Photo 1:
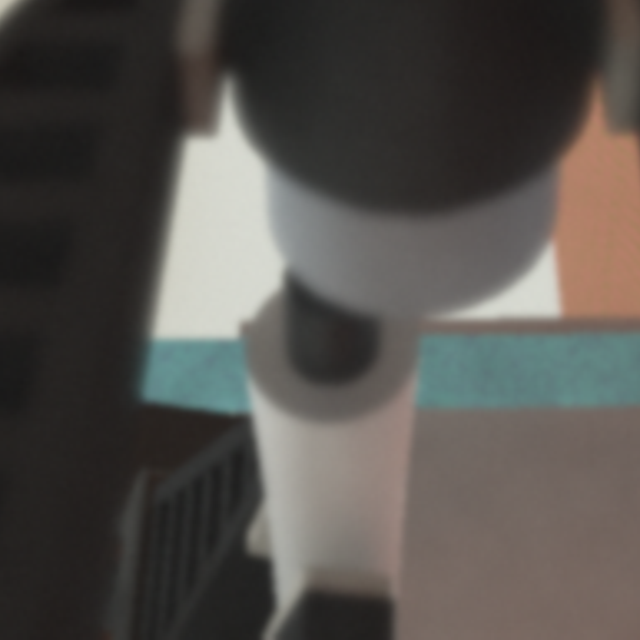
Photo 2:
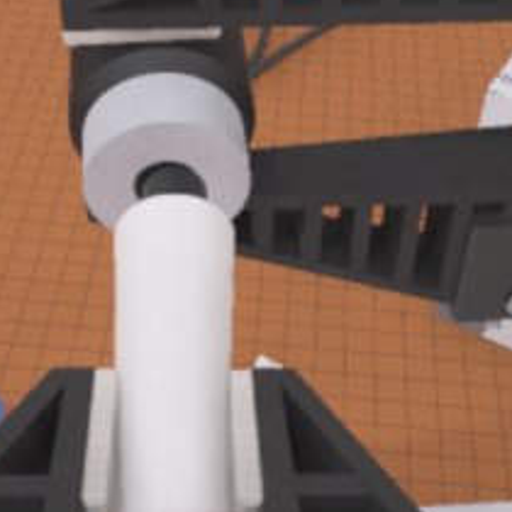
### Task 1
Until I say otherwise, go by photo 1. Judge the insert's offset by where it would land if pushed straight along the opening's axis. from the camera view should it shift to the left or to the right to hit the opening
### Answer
to the right
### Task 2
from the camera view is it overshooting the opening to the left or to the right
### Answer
to the left
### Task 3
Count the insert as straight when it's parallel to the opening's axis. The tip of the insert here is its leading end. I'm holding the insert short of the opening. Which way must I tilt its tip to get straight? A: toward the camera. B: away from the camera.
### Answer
B
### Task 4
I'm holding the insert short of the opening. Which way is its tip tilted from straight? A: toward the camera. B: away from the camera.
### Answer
A
